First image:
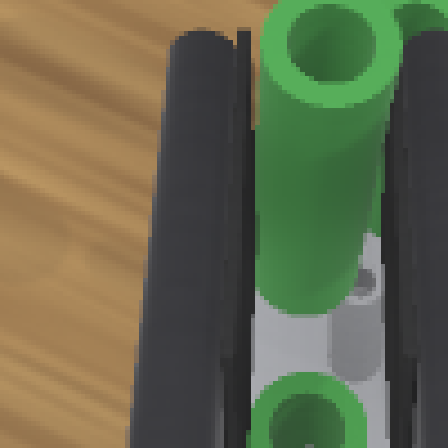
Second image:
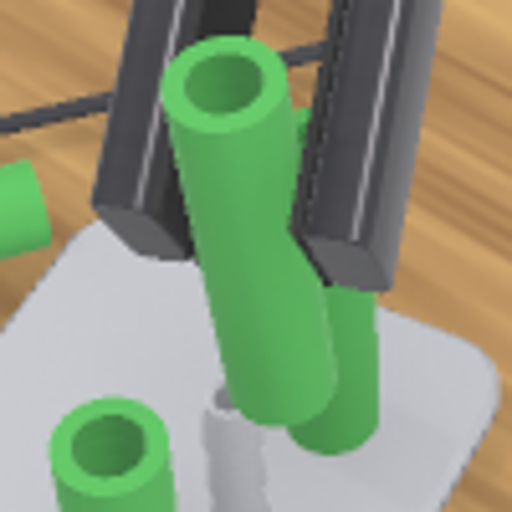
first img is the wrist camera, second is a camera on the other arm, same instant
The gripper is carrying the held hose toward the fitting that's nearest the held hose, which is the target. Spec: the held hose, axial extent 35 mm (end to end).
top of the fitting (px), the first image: [360, 282]
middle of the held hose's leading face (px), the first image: [303, 266]
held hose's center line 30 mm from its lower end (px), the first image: [326, 86]
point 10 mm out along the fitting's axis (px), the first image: [363, 240]
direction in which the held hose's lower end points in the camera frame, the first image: [-0.05, 0.41, 0.91]
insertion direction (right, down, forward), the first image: [0.00, 0.36, 0.93]
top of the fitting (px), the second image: [229, 398]
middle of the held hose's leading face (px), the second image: [282, 382]
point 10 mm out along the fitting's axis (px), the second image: [221, 318]
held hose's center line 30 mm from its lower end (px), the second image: [234, 135]
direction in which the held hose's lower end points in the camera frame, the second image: [0.08, 0.67, 0.74]
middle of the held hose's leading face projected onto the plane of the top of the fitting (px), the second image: [284, 408]
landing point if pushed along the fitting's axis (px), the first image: [304, 280]

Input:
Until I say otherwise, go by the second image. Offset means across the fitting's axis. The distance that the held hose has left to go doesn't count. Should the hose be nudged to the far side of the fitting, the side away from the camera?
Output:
Yes

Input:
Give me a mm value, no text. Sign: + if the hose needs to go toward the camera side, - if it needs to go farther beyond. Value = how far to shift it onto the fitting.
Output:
-1.5

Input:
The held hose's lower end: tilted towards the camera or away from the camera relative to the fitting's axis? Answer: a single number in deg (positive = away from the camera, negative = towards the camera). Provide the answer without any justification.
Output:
2

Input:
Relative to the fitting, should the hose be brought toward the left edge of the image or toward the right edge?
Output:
It should be brought toward the left edge.

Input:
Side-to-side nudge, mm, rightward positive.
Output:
-4.2 mm

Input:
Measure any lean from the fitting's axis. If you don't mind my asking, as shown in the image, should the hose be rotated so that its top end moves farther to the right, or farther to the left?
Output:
Its top end should move 4° farther to the right.

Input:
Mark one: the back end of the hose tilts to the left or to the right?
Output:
left

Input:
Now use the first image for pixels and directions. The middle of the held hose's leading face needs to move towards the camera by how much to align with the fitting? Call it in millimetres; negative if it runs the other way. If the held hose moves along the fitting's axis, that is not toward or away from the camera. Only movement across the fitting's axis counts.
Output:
0.0
